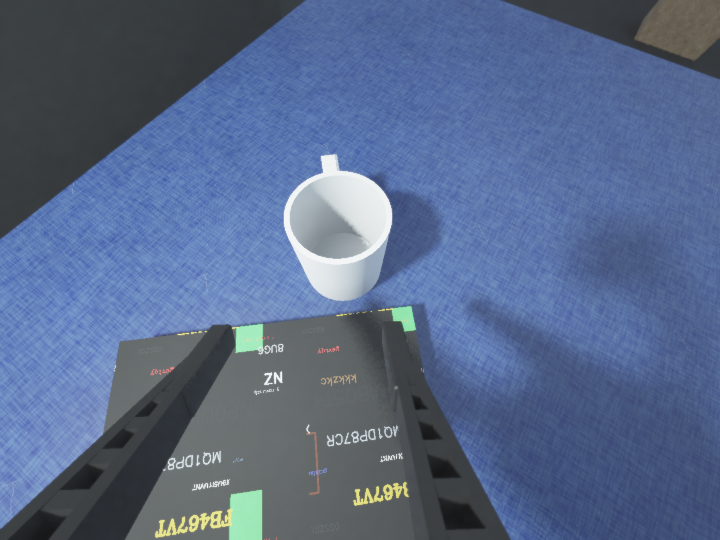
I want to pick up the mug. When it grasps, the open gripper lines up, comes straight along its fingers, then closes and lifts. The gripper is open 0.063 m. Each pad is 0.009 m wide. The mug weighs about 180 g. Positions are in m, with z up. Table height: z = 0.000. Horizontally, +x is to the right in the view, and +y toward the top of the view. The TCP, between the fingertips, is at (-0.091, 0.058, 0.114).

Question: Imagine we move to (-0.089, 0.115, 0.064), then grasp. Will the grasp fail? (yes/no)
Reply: yes

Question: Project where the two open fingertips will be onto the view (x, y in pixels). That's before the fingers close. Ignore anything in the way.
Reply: (281, 258) and (376, 257)
